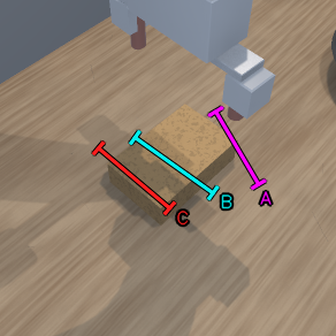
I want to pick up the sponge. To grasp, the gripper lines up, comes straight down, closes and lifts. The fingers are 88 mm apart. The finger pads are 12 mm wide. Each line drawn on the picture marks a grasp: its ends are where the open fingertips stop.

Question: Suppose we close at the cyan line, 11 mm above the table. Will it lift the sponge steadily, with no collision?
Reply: Yes.
